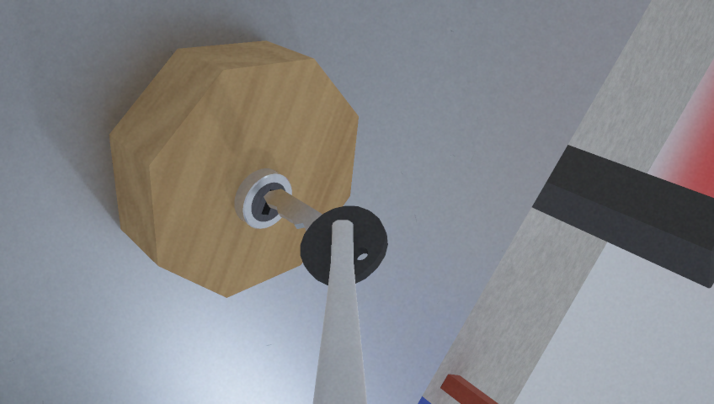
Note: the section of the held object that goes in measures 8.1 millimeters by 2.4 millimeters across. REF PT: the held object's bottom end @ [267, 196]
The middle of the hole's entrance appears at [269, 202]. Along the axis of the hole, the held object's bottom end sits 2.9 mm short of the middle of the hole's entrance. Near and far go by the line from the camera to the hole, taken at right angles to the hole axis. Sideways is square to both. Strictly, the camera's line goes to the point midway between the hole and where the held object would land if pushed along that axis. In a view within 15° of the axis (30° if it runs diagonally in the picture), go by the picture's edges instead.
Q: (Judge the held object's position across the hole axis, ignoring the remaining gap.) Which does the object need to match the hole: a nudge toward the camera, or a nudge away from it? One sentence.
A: It needs a nudge away from the camera.

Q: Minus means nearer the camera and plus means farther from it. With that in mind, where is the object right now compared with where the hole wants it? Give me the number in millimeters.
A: -5 mm

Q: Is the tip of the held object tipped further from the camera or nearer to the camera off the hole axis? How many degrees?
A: nearer, 2°

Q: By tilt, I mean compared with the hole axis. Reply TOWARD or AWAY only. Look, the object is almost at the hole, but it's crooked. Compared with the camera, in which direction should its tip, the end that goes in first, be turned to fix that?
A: AWAY

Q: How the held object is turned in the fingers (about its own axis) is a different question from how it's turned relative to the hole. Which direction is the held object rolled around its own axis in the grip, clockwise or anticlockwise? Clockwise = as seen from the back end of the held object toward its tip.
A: anticlockwise

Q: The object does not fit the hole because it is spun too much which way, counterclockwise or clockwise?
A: clockwise

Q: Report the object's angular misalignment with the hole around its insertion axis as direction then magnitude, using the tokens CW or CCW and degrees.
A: CW 36
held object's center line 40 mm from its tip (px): [358, 254]
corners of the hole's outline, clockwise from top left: [270, 189], [277, 190], [268, 214], [261, 214]
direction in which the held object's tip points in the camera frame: [-0.72, -0.41, 0.57]
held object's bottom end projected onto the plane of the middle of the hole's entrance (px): [262, 192]
